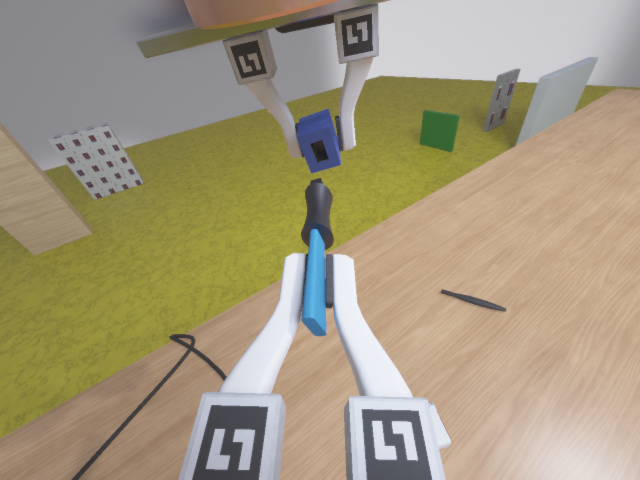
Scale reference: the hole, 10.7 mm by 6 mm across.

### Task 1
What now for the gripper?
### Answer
It's lined up and straight, so slide it straight in.

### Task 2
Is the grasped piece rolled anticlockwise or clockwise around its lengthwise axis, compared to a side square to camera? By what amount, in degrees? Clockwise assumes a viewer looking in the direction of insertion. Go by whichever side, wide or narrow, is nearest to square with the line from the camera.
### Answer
anticlockwise, 20 deg

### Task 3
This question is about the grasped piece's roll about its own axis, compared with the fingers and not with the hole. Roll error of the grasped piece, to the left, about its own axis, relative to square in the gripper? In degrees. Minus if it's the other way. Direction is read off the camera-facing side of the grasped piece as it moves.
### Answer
+20
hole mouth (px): (319, 151)
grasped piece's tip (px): (319, 187)
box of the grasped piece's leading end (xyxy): [310, 177, 327, 196]
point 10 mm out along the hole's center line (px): (319, 162)
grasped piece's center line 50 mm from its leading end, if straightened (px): (317, 285)
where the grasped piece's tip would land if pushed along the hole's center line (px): (320, 152)
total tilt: 1 deg
